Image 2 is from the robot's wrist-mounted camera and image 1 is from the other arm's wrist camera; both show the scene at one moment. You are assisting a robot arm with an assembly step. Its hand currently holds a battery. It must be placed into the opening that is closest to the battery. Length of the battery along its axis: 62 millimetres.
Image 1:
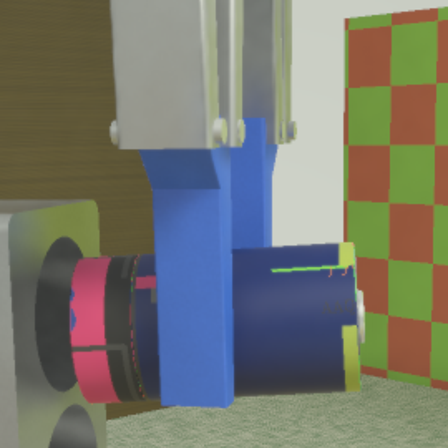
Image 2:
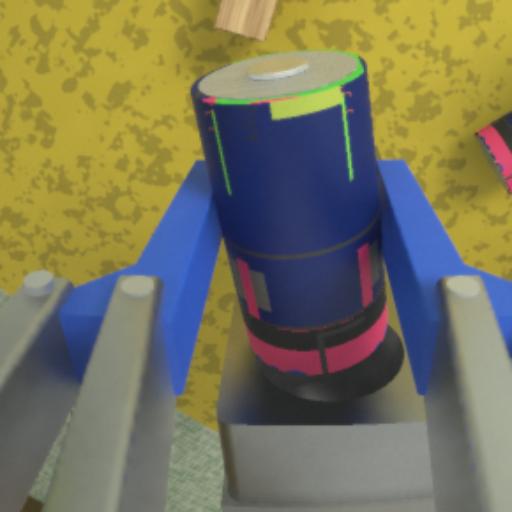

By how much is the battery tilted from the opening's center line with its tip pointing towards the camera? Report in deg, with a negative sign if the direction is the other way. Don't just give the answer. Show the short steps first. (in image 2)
If it were straight, the battery would be seen about 52° from end-on
It's seen about 49° from end-on
Its tail end leans 52 - 49 = 3° towards the camera, so its tip points away from the camera
Answer: -3
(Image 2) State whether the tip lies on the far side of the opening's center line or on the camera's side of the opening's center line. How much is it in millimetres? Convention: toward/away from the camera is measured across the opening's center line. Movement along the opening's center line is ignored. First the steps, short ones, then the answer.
Image 2: tip at (317, 325), opening at (329, 348)
Image 1: tip at (86, 330), opening at (65, 314)
Let g be the gap along the axis, d the offset away from image 2's camera, and s the offset to the right in image 2
s ≈ -3.0 mm
In image 2 it looks 5.4 mm out along the axis: 0.76 g + 0.65 d + 0.01 s = 5.4
In image 1 it looks 3.6 mm across the axis (down is positive): 0.99 d + 0.11 s = 3.6
Solving: g = 3.7 mm, d = 4.0 mm
Answer: far side, 4.0 mm
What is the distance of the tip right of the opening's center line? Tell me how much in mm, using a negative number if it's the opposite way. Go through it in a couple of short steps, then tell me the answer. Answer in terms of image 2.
Tip at (317, 325), opening at (329, 348)
Gap along the axis ≈ 3.8 mm
Pushed straight in, it lands at (317, 337)
Its miss has a component of 12.8 px left
Scale that way ≈ 4.25 px/mm
Offset = 12.8 / 4.25 = 3.0 mm
Answer: -3.0
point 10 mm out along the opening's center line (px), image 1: (107, 315)
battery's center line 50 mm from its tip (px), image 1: (308, 319)
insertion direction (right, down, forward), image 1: [-0.97, -0.03, 0.23]
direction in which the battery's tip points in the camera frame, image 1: [-0.99, 0.05, 0.10]
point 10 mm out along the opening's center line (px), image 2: (331, 315)
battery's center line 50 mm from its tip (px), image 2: (286, 126)
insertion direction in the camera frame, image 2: [0.00, 0.93, 0.36]
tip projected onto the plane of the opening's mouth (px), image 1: (70, 330)
